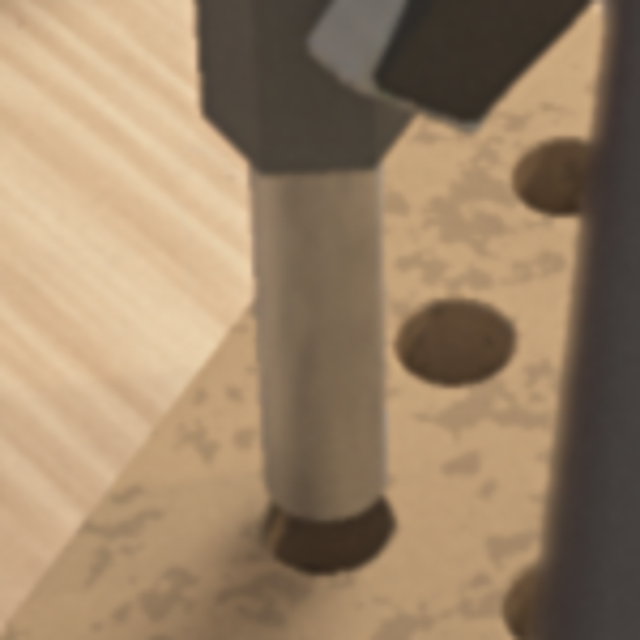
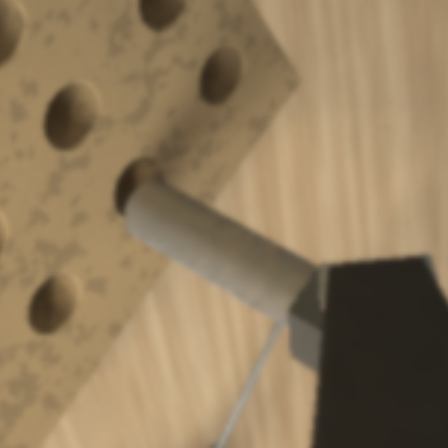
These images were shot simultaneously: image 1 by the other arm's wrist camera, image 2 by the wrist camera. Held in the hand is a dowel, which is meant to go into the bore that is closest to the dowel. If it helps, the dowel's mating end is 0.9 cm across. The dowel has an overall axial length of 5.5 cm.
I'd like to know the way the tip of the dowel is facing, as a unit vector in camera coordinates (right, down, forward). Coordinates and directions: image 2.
[-0.74, -0.41, 0.54]
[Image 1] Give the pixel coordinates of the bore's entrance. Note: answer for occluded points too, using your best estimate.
(327, 525)
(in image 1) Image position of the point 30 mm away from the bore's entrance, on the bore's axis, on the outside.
(309, 215)
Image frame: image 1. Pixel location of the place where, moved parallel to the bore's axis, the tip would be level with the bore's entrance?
(327, 503)
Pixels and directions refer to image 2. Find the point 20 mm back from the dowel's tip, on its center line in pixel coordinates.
(241, 261)
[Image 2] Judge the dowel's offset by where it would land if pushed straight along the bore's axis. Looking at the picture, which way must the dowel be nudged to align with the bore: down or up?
Up
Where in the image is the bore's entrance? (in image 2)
(139, 186)
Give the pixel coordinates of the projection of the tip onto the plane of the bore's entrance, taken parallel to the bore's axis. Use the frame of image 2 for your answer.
(135, 200)
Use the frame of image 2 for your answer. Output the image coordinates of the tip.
(145, 206)
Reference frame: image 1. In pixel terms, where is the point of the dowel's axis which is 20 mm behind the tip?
(319, 277)
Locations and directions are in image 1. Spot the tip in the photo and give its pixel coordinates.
(325, 482)
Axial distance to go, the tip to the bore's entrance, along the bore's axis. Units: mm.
2.2 mm
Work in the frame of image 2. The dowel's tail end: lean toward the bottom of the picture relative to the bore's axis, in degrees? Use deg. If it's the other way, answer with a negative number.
1
